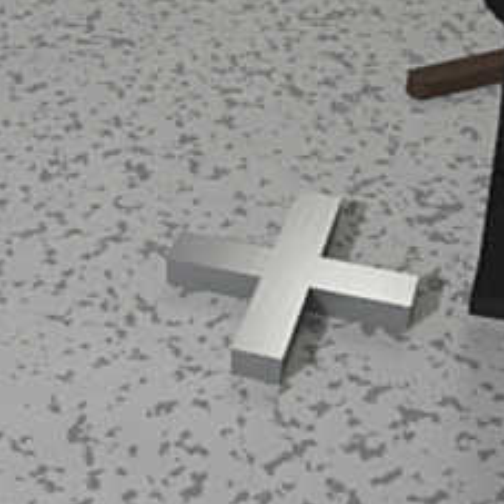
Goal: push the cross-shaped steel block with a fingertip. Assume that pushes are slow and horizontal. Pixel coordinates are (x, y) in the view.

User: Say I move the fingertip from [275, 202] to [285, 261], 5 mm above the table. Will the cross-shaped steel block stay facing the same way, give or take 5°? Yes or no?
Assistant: No
